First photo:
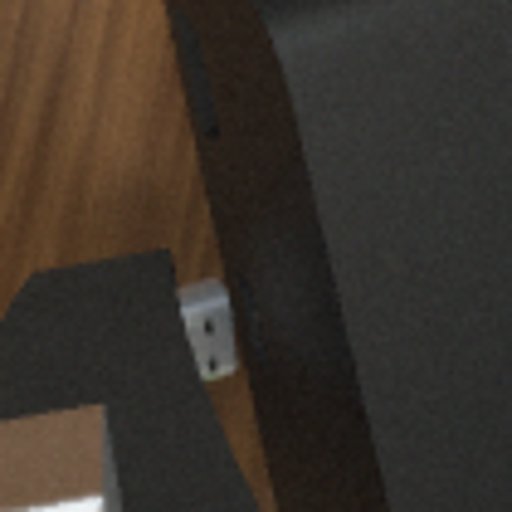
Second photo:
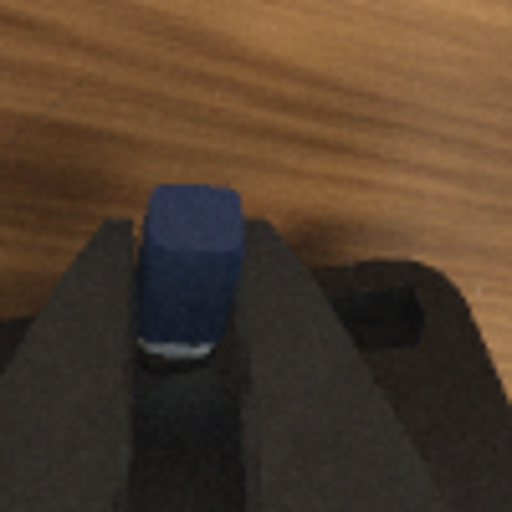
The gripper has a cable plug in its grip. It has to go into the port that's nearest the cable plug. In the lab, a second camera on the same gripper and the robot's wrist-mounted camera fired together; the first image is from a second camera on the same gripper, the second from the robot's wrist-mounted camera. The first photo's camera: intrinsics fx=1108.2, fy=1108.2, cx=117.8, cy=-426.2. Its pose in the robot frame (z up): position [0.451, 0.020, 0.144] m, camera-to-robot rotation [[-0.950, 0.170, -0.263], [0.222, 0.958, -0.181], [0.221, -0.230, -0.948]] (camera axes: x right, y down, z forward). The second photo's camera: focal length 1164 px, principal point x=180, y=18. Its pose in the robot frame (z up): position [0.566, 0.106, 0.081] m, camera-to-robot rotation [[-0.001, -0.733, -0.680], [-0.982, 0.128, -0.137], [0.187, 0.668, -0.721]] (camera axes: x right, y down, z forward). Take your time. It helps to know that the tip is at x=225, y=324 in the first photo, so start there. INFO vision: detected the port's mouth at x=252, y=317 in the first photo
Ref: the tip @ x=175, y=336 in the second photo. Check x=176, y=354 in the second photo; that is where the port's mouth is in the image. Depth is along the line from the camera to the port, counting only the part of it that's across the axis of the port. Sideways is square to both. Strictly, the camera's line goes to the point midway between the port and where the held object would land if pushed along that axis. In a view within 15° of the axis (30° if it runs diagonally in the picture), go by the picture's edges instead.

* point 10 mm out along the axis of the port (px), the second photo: x=175, y=315
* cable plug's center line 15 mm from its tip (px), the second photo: x=185, y=279
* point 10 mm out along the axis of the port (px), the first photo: x=179, y=345
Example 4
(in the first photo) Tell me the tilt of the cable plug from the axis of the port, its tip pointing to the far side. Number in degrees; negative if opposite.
4.7
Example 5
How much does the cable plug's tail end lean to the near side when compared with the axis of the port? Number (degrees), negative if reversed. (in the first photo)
4.7
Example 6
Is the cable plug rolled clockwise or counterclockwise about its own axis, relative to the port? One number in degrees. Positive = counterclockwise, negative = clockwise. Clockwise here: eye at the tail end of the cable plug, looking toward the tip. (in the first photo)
-10.8
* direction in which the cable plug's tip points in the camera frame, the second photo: [-0.09, 0.71, 0.70]
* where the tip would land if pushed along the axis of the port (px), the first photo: x=250, y=315
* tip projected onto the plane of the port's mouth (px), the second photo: x=175, y=349
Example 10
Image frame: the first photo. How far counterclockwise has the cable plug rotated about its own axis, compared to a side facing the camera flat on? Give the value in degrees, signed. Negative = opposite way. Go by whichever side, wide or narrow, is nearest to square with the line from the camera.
-34.3
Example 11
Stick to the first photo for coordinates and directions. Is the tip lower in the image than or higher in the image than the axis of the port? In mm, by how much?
0.4 mm higher
